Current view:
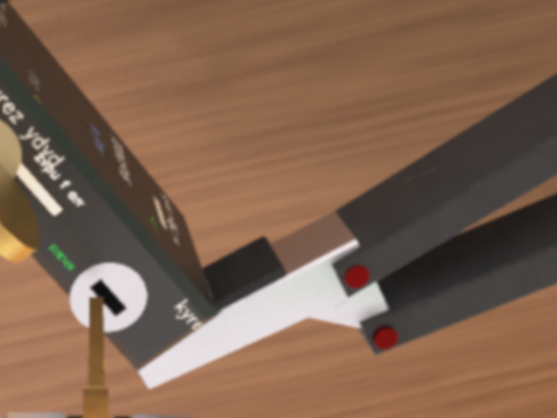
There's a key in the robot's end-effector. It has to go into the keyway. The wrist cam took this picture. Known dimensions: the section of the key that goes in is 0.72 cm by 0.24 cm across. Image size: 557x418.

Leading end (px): (96, 306)
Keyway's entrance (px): (108, 297)
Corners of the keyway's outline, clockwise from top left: (88, 287), (101, 278), (127, 308), (115, 316)
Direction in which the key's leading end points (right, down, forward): [0.00, -0.57, 0.82]
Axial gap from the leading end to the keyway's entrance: 7.6 mm
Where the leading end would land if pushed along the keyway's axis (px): (93, 285)
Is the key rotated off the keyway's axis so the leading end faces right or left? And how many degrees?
5° right
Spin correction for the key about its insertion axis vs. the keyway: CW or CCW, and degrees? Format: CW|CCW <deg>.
CCW 37
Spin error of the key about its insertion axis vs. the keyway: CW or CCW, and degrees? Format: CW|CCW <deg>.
CW 37
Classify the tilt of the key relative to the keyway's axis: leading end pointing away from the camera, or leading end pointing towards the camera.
Towards
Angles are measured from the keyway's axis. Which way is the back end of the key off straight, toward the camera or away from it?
Away from the camera, by 3°.
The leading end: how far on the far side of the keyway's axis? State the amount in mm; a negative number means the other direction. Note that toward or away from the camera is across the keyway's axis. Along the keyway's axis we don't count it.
-2.9
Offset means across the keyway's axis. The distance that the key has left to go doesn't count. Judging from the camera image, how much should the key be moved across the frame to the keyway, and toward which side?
2.2 mm toward the right
